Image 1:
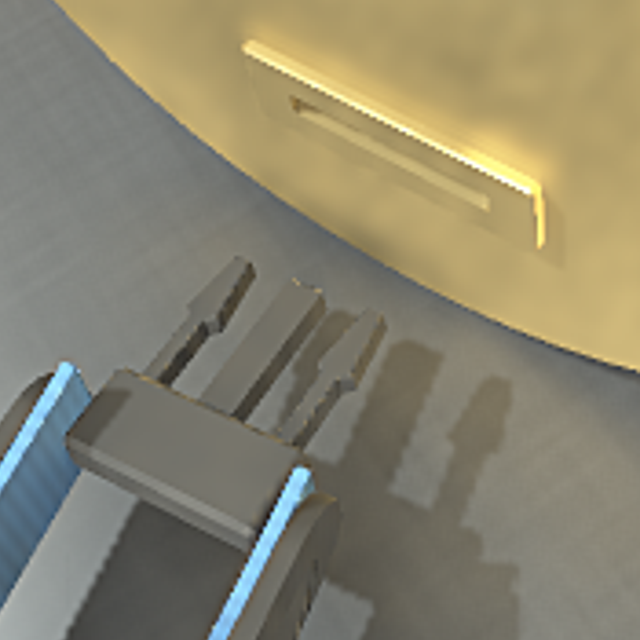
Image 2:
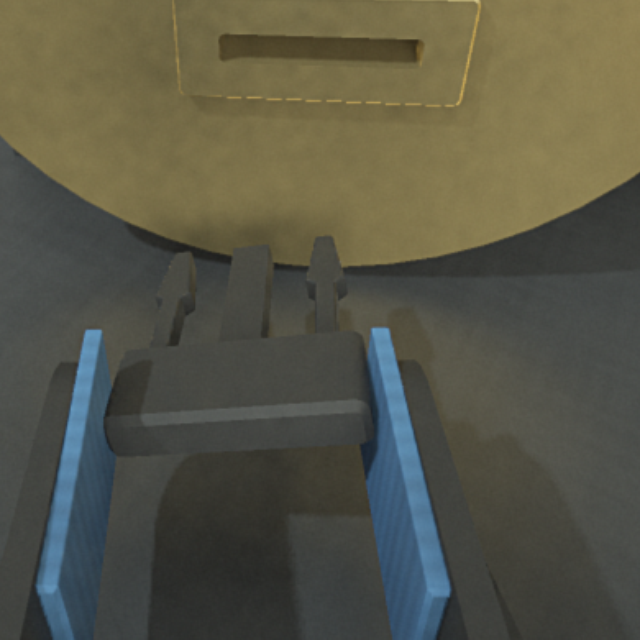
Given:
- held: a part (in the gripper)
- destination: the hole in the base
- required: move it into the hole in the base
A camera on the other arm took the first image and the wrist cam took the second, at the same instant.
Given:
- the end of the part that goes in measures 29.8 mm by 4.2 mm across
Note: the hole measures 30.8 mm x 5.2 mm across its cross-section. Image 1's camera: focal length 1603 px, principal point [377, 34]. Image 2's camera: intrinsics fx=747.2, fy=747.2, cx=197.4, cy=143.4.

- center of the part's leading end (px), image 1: [310, 292]
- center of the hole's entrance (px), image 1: [387, 152]
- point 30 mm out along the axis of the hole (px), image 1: [263, 339]
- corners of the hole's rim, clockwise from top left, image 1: [288, 93], [487, 195], [489, 211], [293, 112]
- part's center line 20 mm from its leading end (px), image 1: [232, 395]
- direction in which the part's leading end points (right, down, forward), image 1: [0.52, -0.64, 0.56]
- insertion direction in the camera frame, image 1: [0.52, -0.75, 0.40]
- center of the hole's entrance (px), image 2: [319, 51]
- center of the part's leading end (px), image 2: [254, 254]
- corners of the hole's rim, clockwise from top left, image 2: [218, 33], [425, 39], [420, 69], [219, 62]
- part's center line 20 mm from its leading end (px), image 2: [244, 335]
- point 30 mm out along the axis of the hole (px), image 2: [315, 180]
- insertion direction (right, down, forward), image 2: [0.14, -0.62, 0.77]
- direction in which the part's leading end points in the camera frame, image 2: [0.14, -0.45, 0.88]
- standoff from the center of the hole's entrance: 13 mm
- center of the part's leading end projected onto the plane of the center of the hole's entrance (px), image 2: [259, 201]
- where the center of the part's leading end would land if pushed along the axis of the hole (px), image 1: [356, 221]
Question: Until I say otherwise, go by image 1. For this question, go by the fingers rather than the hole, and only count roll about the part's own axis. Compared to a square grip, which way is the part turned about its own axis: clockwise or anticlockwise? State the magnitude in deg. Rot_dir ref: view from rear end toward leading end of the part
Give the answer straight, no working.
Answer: 11° anticlockwise
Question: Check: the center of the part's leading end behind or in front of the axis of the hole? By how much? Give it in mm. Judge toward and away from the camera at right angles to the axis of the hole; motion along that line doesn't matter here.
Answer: 33 mm behind
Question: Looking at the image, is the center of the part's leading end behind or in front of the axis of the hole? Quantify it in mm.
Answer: 33 mm behind
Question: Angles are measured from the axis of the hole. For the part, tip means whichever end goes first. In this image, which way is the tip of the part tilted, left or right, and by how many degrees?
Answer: Right, 3 degrees
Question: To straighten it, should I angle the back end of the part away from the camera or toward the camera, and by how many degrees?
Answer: Away from the camera, 11 degrees
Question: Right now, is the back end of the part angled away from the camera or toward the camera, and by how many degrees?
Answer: Toward the camera, 11 degrees
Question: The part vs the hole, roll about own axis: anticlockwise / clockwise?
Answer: anticlockwise
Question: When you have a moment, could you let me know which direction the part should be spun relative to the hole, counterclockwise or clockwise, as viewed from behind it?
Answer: Clockwise
